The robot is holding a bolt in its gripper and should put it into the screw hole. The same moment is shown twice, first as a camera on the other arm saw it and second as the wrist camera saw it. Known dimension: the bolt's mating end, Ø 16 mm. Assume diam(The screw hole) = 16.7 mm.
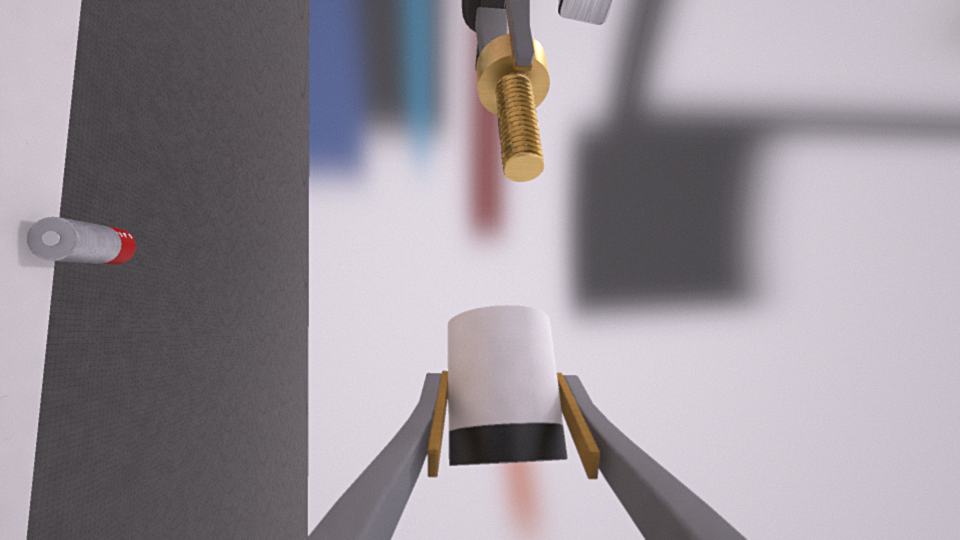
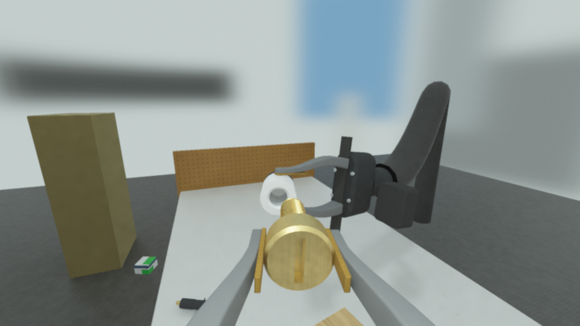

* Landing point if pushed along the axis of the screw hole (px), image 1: [541, 313]
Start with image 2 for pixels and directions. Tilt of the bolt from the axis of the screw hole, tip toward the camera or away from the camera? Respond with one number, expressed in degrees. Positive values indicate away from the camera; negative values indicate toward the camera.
0
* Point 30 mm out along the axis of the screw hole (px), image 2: [278, 210]
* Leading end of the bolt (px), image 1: [523, 169]
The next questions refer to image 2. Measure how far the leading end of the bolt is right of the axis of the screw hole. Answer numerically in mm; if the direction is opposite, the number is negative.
10.1
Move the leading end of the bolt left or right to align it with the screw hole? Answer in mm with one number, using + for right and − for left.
-10.1
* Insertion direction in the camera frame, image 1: [0.05, 0.89, -0.45]
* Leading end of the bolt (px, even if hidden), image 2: [292, 208]
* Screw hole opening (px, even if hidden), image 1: [498, 324]
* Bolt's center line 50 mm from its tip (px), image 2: [298, 249]
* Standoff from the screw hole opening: 56.9 mm
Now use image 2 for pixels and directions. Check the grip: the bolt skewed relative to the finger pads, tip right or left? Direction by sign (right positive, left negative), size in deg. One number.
0
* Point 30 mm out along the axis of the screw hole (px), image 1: [492, 244]
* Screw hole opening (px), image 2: [278, 198]
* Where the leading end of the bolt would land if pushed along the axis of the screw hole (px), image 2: [288, 185]
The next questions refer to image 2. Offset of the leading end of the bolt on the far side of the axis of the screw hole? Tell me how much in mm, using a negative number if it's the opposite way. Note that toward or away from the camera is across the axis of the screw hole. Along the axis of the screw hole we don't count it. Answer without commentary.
-11.5
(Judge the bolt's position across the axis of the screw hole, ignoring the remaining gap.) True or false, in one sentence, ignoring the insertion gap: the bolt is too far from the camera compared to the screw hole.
False, it is not too far from the camera.
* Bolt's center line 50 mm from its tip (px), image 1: [512, 78]
